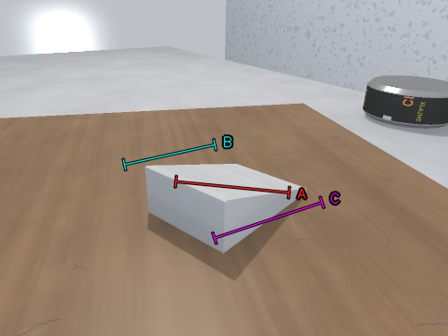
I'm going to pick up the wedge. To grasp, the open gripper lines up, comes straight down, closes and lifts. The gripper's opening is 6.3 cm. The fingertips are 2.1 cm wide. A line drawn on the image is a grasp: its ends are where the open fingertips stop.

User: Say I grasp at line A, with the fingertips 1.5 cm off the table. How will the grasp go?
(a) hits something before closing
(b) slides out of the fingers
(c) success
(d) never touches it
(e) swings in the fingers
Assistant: a
